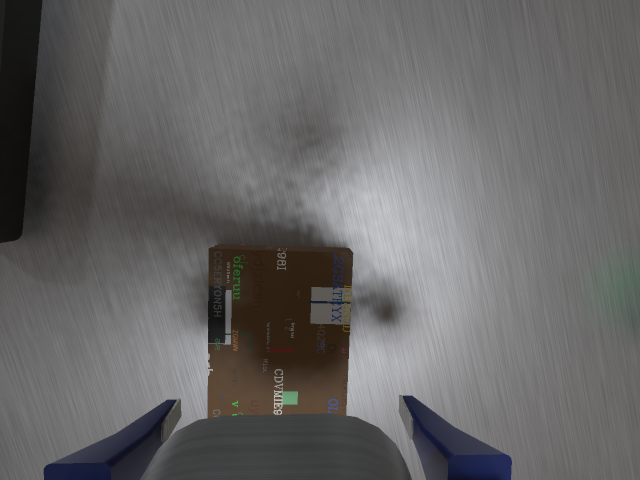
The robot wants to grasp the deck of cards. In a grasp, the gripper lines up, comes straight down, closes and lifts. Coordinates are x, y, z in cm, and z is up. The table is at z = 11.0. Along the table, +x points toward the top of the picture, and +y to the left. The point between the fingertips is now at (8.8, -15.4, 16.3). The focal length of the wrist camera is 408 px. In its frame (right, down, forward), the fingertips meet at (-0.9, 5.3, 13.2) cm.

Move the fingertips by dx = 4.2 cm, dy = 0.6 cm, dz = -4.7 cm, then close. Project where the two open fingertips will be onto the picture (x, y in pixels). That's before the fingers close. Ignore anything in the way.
(198, 256) and (362, 255)

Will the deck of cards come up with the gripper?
Yes.
